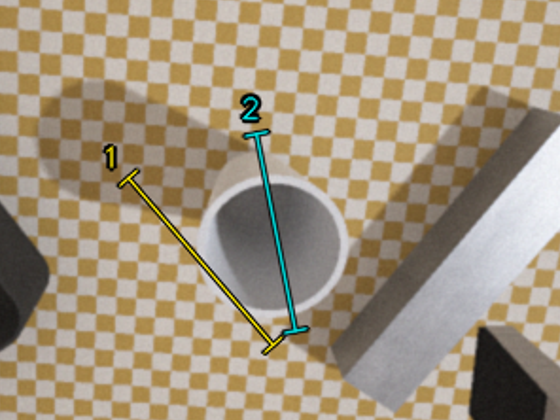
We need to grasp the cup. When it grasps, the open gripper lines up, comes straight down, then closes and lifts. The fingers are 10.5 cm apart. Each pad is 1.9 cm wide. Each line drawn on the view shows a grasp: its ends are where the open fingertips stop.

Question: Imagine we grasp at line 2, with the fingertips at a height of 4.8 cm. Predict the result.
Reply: It's held firmly, and lifts cleanly.
